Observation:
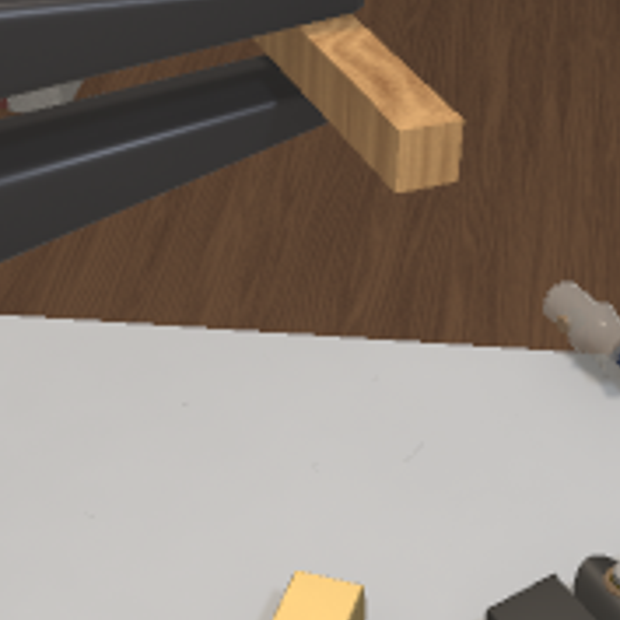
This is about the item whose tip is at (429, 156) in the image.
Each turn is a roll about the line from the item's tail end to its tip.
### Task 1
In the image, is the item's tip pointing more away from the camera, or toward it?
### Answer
toward
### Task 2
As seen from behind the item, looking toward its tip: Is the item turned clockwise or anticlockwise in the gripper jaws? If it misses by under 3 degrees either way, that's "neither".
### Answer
anticlockwise
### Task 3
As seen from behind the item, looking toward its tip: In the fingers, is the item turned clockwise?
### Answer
no
